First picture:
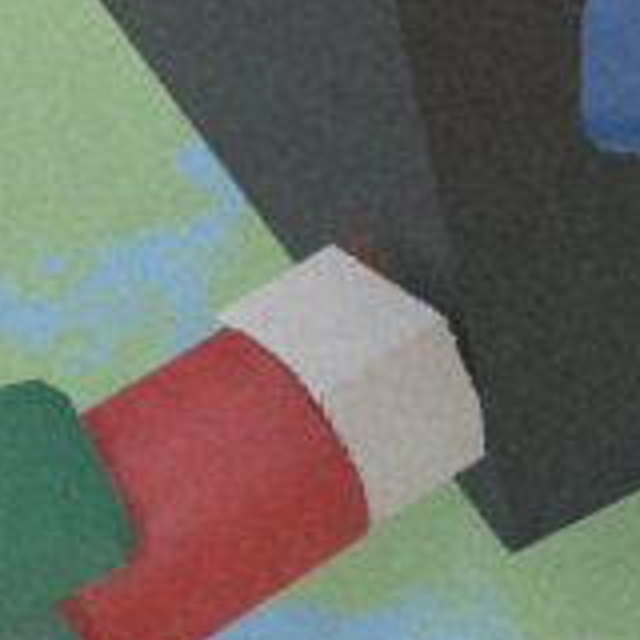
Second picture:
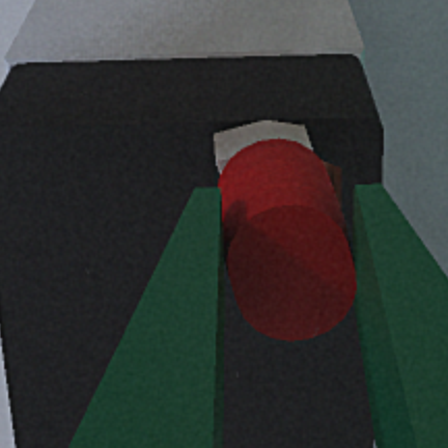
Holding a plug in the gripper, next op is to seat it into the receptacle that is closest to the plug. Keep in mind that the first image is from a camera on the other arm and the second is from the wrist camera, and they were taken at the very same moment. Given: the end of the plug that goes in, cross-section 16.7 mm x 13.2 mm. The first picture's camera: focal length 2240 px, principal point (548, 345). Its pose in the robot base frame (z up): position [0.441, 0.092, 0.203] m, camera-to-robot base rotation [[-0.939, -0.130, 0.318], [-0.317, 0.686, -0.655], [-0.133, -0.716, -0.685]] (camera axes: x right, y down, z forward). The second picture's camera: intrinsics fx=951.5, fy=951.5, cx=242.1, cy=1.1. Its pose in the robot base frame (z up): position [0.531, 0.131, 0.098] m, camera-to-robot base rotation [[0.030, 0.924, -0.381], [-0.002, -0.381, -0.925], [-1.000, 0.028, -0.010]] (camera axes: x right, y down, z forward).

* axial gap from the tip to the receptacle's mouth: 1.2 mm
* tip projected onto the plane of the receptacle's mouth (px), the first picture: (433, 345)
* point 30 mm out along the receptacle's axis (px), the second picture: (314, 335)
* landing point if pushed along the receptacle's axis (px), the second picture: (270, 168)
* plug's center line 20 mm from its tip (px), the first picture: (182, 500)

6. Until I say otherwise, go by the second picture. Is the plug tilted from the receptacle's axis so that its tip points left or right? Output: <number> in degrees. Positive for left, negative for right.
+3

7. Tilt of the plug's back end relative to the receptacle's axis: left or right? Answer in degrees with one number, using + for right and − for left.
+3
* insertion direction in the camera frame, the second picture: [-0.02, -0.35, 0.94]
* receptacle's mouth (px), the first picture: (405, 335)

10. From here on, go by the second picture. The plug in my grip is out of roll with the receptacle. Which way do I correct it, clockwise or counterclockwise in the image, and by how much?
Clockwise, by 13°.

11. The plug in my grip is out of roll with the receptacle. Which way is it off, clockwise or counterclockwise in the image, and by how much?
Counterclockwise, by 13°.

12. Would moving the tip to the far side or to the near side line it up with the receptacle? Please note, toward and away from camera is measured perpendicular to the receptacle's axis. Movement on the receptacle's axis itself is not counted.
far side

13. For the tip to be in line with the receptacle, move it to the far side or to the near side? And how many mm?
far side, 6.6 mm
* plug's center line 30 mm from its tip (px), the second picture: (292, 272)
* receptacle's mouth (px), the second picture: (296, 203)

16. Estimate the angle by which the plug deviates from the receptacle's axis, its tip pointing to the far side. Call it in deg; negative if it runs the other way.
+7

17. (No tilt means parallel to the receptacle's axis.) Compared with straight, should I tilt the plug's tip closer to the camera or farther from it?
Closer to the camera.
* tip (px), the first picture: (418, 352)
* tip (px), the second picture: (270, 172)
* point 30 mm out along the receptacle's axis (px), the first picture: (34, 509)
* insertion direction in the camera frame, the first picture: [0.87, -0.42, 0.26]

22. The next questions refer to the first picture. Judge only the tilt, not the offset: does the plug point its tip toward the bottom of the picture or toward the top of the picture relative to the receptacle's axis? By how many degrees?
up, 7°

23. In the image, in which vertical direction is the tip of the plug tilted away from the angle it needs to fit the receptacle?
Up

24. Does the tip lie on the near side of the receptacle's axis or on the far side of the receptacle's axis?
near side

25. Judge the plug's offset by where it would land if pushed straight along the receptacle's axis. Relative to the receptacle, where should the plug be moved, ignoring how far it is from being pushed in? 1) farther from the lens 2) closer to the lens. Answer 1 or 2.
1
